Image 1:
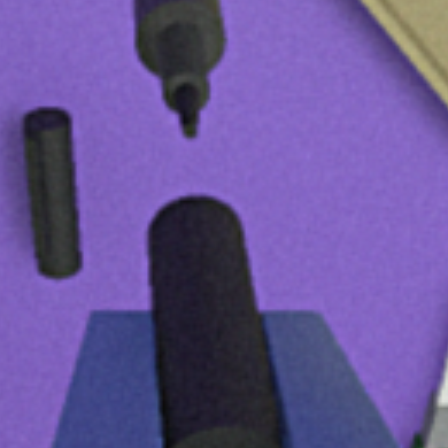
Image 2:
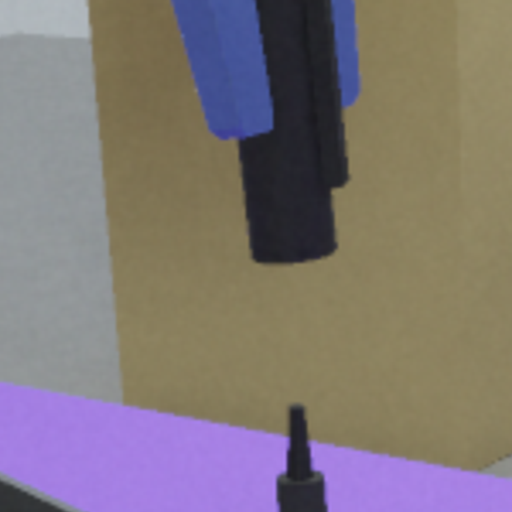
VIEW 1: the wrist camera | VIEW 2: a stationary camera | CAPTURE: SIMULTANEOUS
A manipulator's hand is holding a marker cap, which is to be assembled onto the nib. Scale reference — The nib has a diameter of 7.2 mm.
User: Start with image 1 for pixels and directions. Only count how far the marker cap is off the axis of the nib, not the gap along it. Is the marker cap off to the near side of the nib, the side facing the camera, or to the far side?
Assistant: far
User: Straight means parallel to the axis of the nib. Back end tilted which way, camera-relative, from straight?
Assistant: Toward the camera.
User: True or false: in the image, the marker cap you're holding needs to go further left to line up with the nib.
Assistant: False
